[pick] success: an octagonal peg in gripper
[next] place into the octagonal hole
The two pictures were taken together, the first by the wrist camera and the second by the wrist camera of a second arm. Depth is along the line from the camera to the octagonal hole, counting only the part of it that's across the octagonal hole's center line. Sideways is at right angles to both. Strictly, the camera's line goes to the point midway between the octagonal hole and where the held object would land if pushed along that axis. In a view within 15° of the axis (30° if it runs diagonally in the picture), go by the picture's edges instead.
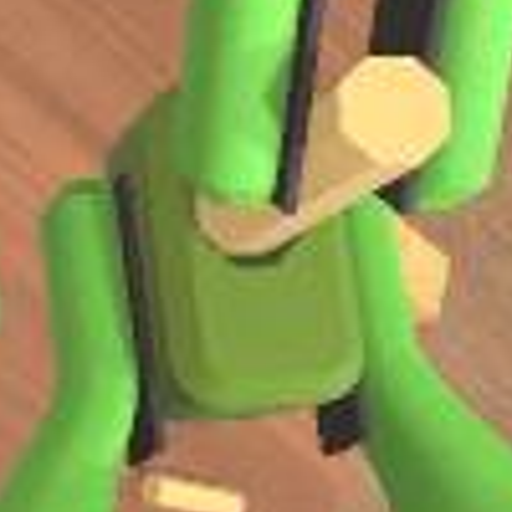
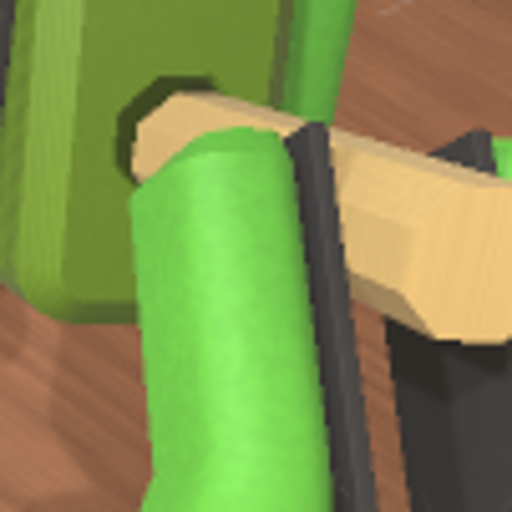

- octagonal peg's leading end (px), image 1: (240, 211)
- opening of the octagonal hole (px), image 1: (250, 220)
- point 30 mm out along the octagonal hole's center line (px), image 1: (400, 124)
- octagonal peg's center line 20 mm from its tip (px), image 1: (330, 151)
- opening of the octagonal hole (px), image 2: (178, 138)
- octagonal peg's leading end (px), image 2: (190, 150)
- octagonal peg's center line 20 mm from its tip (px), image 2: (356, 214)
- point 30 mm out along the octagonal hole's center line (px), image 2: (457, 244)
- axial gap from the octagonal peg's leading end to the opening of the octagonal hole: 0.1 mm
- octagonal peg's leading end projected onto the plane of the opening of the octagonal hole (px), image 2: (189, 149)
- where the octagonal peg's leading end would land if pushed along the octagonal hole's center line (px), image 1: (240, 212)

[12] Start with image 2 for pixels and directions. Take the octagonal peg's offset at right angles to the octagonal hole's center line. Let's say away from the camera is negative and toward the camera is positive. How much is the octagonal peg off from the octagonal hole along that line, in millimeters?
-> -1.0 mm

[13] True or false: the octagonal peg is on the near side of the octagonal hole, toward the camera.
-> False
